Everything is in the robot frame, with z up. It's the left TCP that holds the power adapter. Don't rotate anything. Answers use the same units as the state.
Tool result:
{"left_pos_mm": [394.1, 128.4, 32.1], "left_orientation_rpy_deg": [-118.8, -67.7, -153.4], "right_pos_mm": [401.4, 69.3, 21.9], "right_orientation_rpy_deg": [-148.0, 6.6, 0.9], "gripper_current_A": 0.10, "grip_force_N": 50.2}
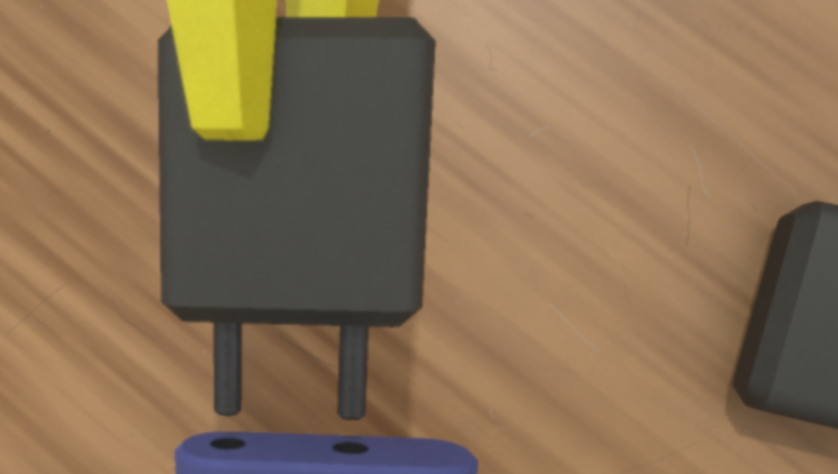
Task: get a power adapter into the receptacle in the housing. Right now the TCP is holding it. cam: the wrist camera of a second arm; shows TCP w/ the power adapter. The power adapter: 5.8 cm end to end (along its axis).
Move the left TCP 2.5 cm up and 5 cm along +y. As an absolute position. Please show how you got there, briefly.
Now at [394.1, 128.4, 32.1]
Move by [0.0, 50.0, 25.0]
x: 394.1 + 0.0 = 394.1
y: 128.4 + 50.0 = 178.4
z: 32.1 + 25.0 = 57.1
So: [394.1, 178.4, 57.1]
